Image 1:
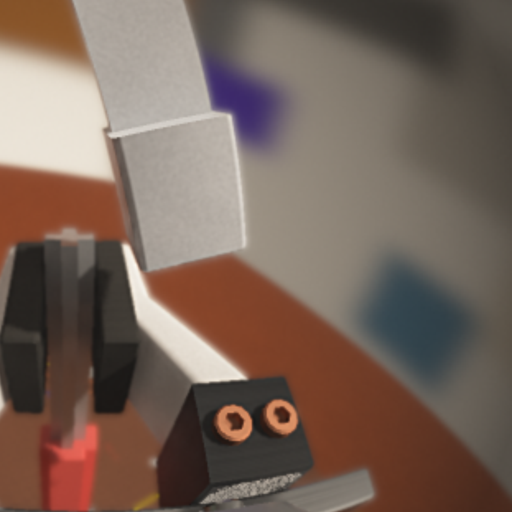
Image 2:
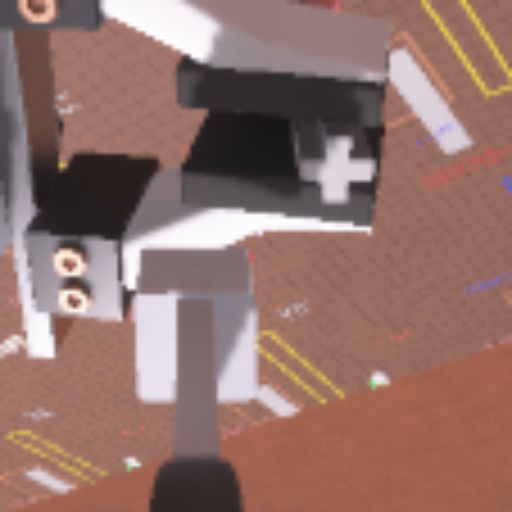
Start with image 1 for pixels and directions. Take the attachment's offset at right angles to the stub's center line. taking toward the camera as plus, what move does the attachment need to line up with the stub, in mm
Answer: -19 mm
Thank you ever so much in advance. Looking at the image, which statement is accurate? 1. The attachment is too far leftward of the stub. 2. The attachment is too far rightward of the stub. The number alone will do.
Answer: 2
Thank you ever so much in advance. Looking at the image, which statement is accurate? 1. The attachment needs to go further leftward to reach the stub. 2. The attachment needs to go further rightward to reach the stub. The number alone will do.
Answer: 1
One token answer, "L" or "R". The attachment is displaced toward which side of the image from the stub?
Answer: R
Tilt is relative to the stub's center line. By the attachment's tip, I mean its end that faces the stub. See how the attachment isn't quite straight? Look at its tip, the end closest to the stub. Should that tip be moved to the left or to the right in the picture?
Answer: Left
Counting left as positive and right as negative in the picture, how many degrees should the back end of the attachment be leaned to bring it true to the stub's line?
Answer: -13°
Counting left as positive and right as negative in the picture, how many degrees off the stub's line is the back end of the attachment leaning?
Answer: 13°
